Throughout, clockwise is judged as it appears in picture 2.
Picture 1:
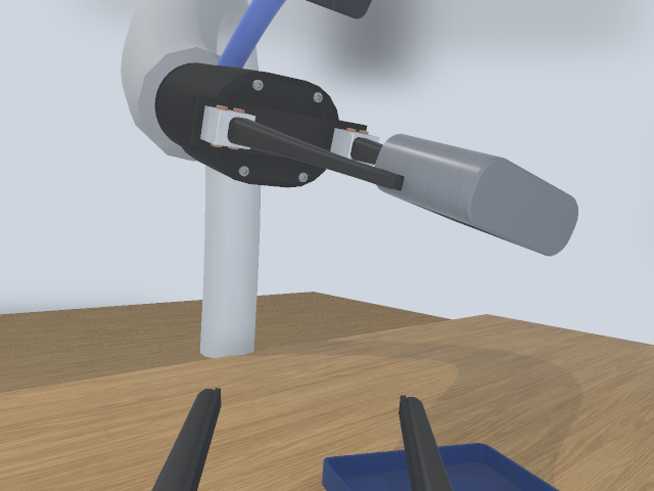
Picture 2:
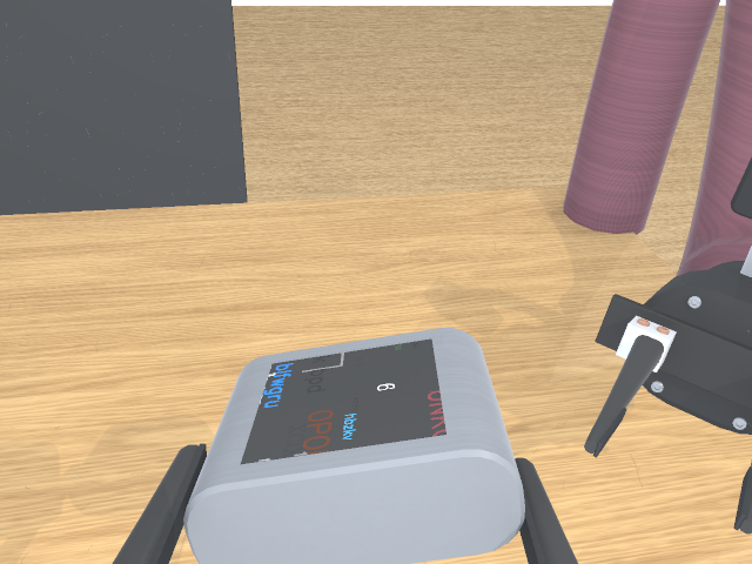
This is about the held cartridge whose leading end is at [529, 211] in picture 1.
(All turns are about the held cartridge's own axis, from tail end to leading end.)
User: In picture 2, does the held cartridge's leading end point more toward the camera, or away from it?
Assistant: Away
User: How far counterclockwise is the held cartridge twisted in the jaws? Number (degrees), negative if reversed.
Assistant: 13
